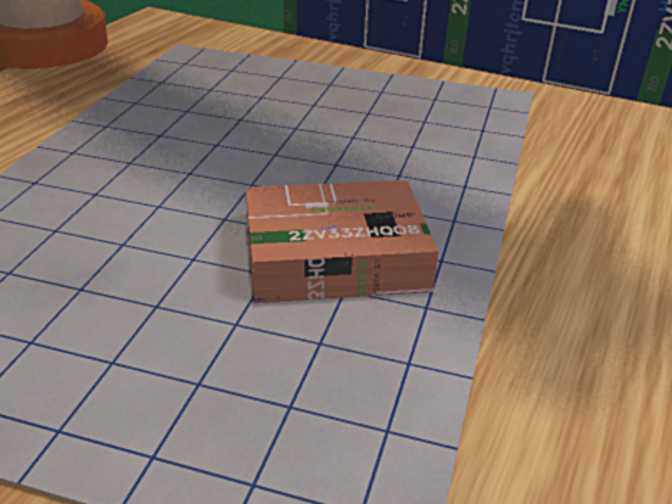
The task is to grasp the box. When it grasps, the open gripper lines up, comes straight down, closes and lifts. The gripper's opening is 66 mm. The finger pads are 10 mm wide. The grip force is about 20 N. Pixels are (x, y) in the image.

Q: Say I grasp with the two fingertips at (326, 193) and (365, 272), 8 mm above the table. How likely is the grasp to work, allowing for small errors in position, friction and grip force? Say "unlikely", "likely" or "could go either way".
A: unlikely
